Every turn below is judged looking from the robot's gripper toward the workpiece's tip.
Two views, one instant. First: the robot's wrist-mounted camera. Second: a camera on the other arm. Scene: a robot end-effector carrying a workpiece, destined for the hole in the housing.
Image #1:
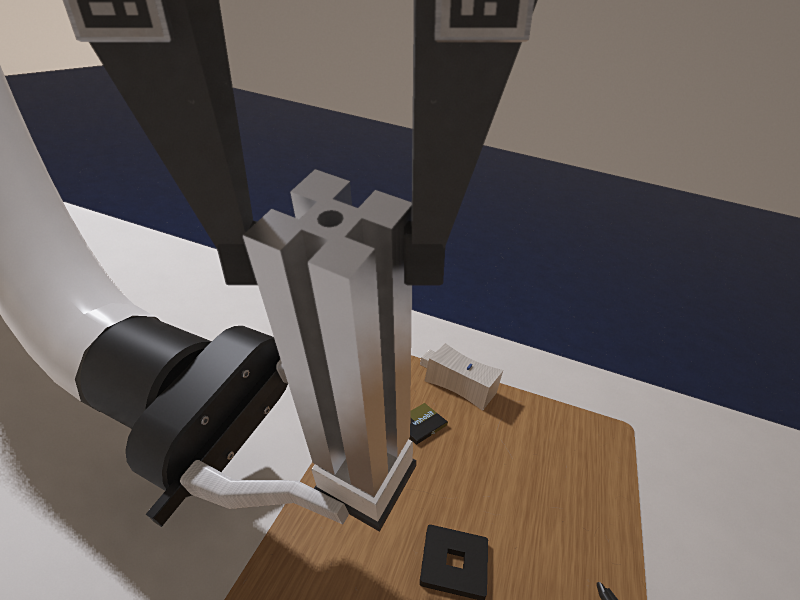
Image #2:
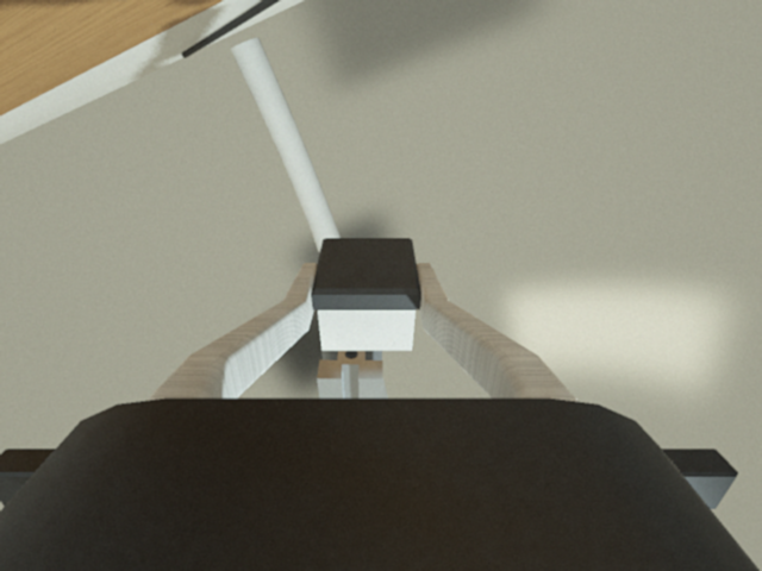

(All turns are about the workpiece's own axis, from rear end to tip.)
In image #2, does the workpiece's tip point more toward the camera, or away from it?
Toward
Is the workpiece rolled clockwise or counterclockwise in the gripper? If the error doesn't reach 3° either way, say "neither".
Clockwise
